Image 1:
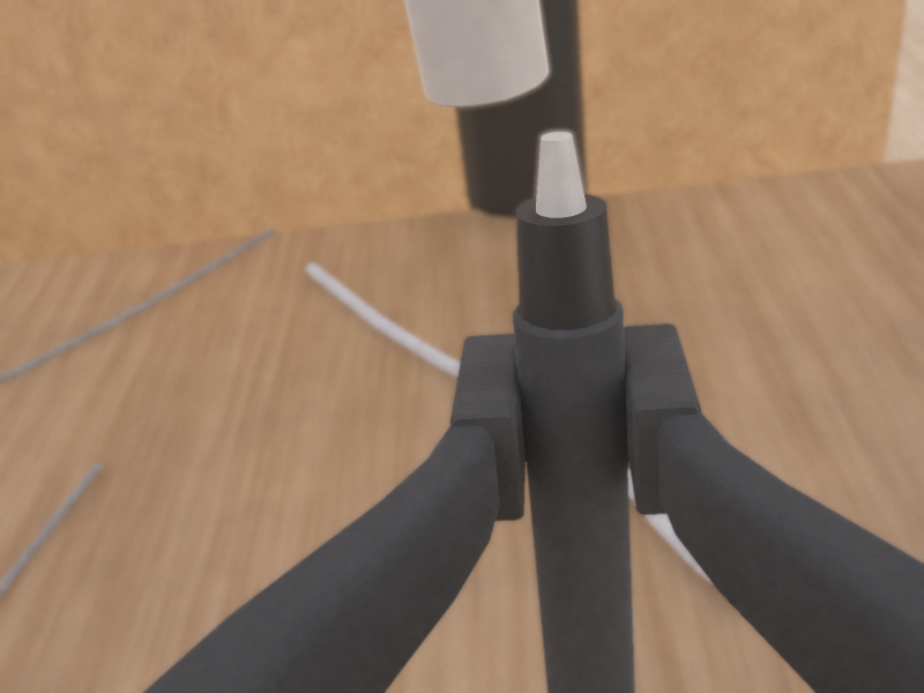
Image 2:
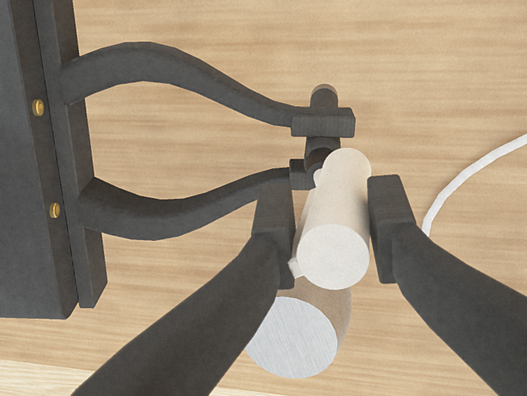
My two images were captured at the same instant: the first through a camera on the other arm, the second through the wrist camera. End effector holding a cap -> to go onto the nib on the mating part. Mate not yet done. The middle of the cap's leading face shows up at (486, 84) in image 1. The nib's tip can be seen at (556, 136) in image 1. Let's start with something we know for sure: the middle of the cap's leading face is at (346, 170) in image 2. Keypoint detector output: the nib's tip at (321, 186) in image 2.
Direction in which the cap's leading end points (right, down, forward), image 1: [0.19, 0.82, 0.54]
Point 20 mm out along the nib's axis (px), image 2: (321, 218)
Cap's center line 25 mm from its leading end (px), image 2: (341, 202)
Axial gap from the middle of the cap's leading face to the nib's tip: 4 mm
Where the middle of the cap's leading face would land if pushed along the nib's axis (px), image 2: (346, 165)
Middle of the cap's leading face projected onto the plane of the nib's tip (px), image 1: (490, 123)
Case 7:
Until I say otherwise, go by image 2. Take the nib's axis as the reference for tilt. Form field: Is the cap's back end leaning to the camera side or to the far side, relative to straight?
The back end leans 5° to the camera side.
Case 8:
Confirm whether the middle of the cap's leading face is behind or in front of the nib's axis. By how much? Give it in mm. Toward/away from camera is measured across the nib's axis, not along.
6 mm in front
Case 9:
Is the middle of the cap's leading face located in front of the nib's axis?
Yes
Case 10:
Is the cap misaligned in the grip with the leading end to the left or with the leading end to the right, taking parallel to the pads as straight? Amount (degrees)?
6 degrees right
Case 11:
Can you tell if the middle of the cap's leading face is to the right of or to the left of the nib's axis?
Right
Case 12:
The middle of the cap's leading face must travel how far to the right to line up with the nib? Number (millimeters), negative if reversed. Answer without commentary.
-7
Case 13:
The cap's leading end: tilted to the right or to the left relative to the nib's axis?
Right
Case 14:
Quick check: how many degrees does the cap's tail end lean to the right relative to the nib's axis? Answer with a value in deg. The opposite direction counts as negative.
-4
